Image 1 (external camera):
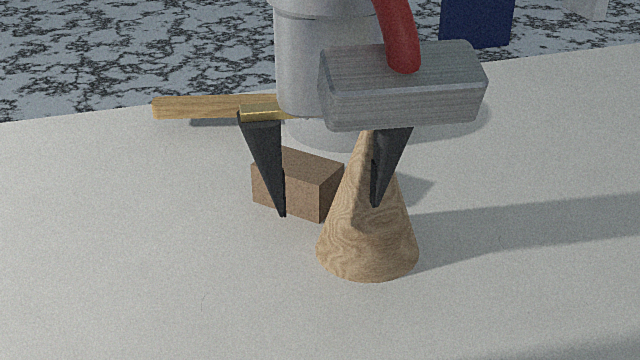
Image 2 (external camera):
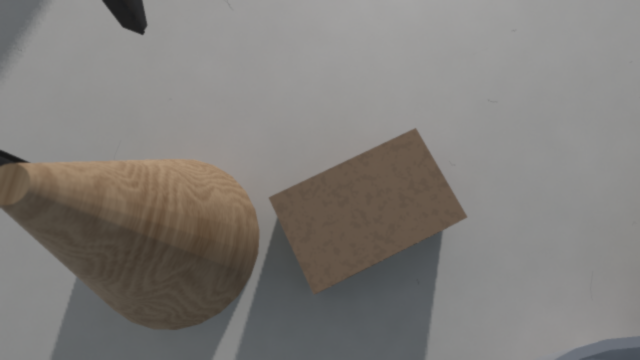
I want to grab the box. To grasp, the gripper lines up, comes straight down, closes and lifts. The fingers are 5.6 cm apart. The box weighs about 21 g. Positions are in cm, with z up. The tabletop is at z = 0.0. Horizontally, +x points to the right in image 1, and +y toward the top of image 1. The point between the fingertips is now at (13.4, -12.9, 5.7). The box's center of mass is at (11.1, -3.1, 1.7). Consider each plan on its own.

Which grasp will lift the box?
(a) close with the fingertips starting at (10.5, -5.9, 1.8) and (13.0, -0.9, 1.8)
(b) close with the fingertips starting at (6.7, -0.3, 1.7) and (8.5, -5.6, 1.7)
(a)

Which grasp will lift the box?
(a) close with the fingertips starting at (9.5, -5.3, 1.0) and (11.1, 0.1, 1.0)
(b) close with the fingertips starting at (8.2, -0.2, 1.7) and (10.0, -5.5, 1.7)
(a)

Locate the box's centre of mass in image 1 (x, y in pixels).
(297, 182)

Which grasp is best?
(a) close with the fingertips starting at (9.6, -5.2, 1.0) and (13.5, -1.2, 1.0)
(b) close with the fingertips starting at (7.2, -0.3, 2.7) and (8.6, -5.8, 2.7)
(a)

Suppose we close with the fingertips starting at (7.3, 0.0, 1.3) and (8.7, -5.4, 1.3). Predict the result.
It slips out as the fingers close.

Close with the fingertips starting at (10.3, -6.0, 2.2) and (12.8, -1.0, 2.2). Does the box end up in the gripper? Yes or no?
Yes

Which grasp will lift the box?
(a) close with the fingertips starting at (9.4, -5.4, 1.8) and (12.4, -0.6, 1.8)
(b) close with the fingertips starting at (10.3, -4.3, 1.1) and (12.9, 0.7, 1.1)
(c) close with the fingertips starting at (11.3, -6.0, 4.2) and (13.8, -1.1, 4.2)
(a)

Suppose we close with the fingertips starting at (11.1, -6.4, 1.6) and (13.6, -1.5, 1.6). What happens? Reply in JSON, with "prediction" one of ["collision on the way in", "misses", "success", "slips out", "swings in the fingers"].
{"prediction": "success"}
